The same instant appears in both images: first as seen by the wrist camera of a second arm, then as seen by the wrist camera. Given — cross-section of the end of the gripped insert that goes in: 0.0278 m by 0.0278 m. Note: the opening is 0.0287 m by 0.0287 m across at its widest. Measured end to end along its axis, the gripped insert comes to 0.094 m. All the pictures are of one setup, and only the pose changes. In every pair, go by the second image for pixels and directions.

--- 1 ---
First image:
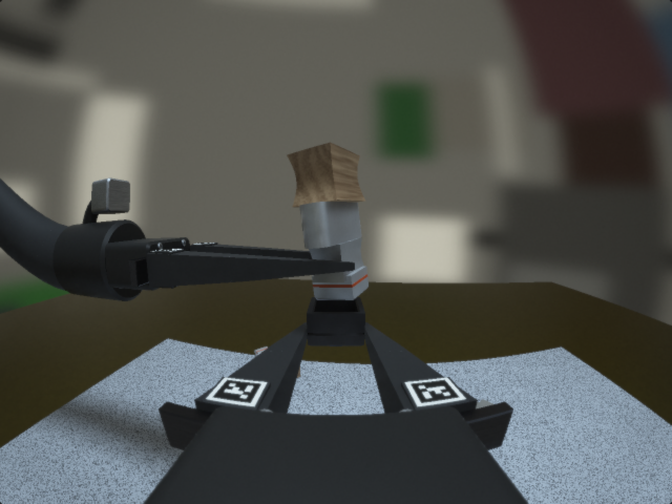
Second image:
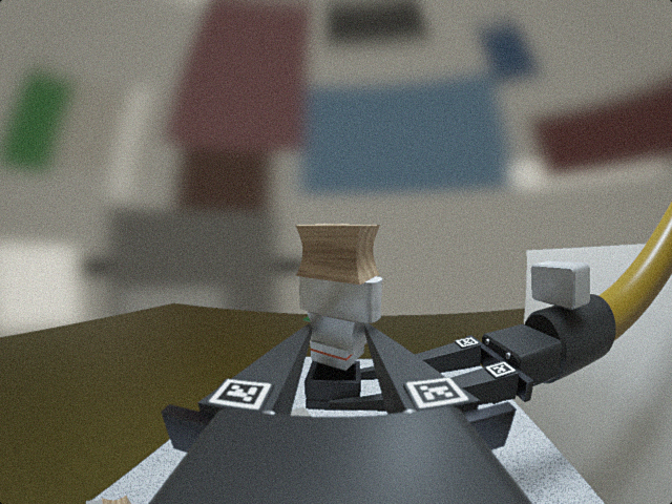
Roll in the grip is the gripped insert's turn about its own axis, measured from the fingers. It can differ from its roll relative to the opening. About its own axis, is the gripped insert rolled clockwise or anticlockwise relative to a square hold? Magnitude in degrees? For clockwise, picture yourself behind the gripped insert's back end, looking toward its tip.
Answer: 30 degrees clockwise
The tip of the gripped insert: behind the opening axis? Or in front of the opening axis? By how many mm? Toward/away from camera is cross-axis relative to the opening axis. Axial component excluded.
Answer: 4 mm behind
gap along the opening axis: 9 mm

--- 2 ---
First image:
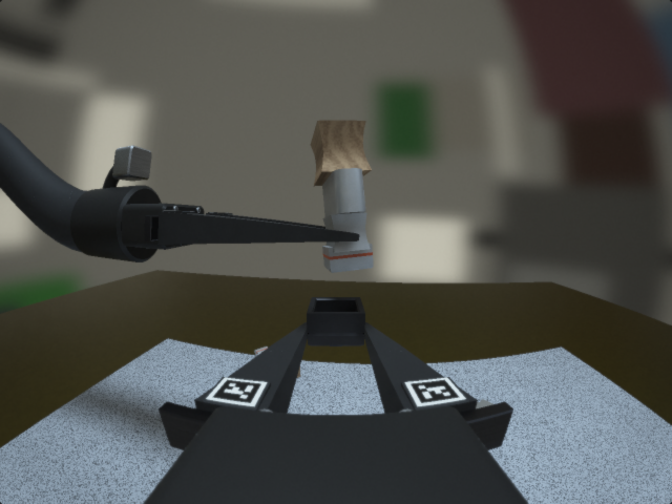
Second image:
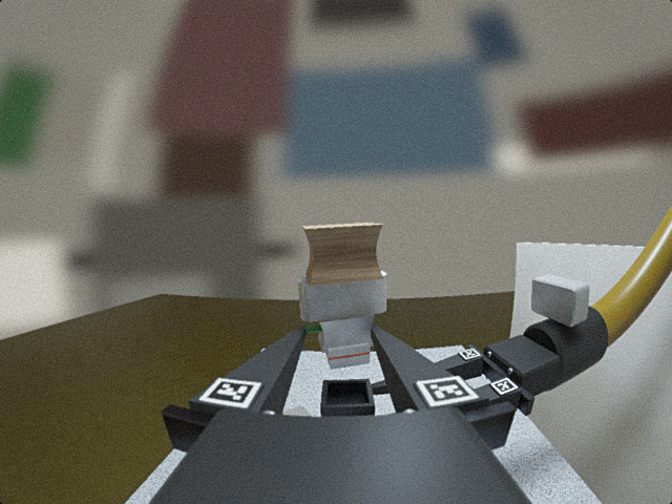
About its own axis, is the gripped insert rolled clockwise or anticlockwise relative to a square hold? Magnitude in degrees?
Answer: 11 degrees anticlockwise
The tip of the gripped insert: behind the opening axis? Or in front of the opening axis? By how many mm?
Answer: 8 mm behind
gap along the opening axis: 26 mm

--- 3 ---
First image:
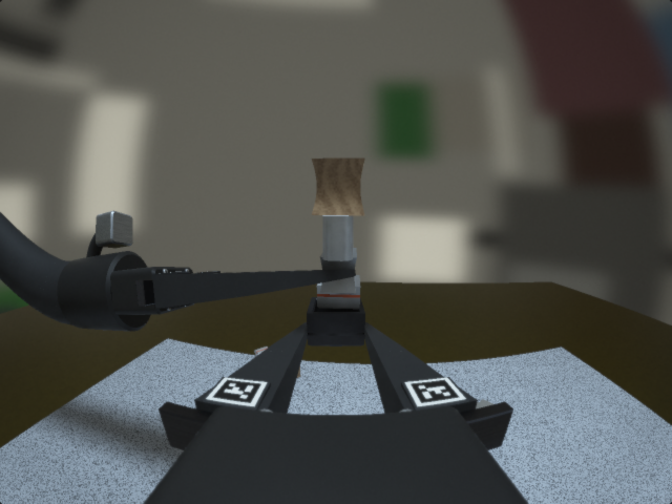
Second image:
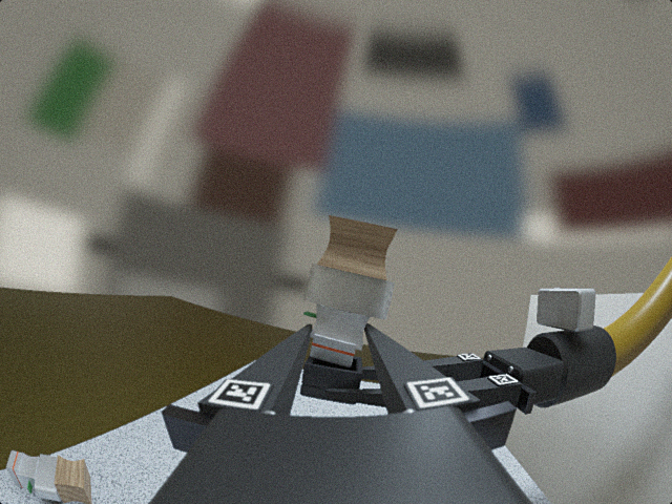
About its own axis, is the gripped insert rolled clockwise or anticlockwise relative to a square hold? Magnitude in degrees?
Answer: 8 degrees clockwise
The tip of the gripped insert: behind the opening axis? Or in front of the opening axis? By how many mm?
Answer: 3 mm behind
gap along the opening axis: 2 mm

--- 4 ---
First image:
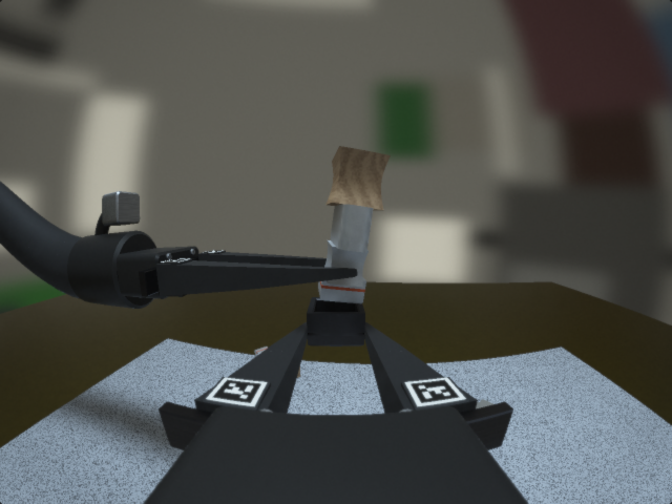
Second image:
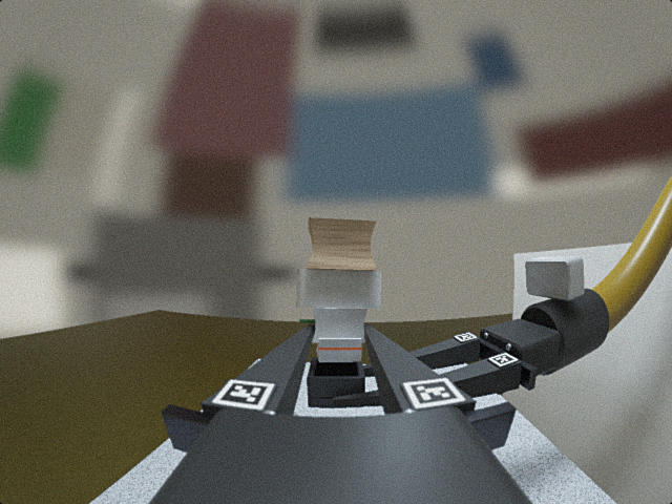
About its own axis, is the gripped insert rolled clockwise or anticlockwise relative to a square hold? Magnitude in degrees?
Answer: 7 degrees anticlockwise
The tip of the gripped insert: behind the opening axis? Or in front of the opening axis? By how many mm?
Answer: 2 mm behind
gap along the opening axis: 7 mm

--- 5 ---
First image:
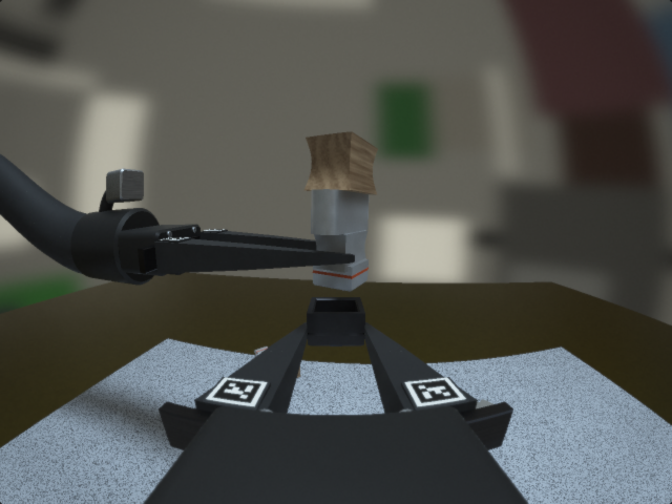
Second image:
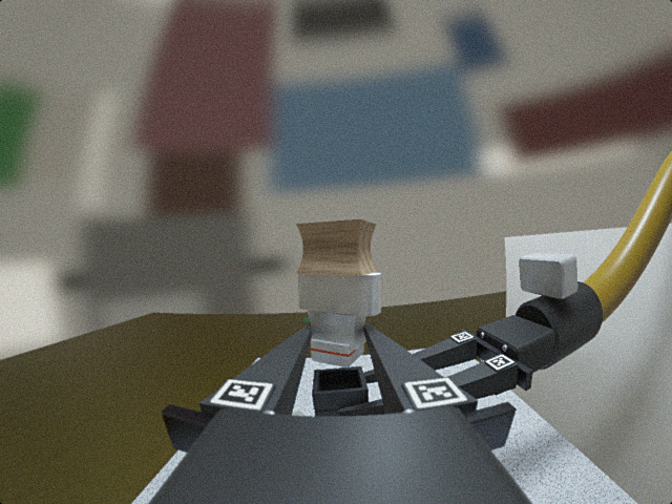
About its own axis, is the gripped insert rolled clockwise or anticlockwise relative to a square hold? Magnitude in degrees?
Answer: 25 degrees clockwise
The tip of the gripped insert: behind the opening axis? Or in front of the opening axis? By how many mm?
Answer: 3 mm behind
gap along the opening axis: 16 mm

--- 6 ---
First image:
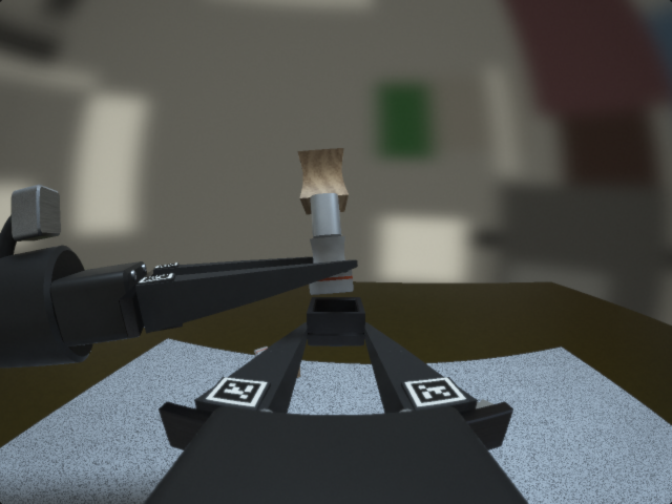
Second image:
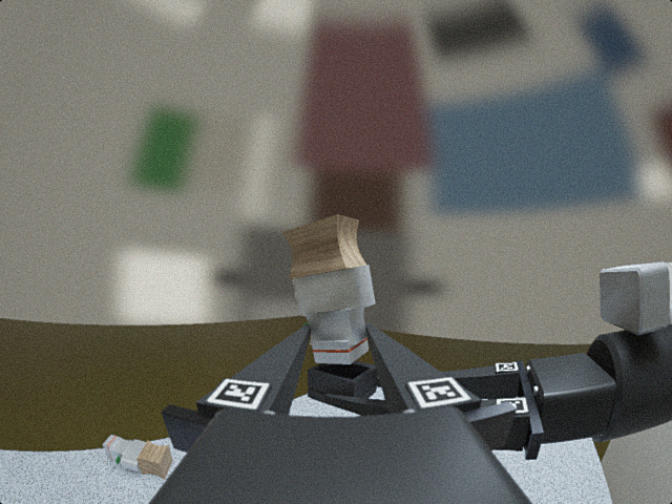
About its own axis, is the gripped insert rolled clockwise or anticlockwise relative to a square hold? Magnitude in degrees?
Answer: 31 degrees clockwise
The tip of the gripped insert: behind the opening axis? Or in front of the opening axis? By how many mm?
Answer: 3 mm in front
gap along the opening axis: 9 mm
